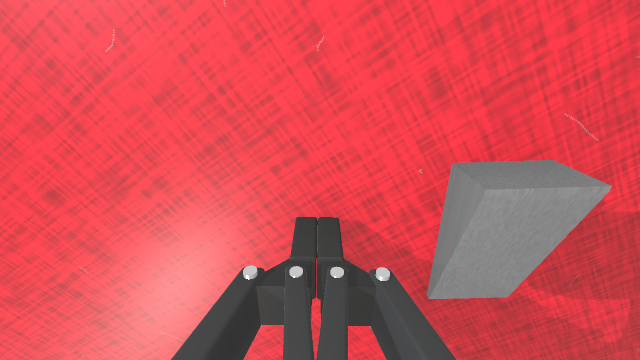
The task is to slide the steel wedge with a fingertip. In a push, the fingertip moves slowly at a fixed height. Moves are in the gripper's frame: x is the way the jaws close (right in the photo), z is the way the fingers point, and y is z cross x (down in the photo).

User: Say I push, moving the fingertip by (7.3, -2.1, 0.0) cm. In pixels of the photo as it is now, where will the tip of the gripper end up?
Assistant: (485, 198)

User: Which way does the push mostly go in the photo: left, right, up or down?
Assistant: right

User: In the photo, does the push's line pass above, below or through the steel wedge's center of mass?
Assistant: Above it

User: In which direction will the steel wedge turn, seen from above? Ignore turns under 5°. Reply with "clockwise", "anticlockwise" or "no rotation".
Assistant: clockwise

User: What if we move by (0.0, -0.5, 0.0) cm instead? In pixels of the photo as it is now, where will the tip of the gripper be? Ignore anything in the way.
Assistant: (317, 226)

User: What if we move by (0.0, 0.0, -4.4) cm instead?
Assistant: (315, 320)

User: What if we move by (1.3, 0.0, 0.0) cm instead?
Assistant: (344, 236)

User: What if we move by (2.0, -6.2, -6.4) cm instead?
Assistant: (454, 166)

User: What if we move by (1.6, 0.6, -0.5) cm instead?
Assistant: (351, 254)
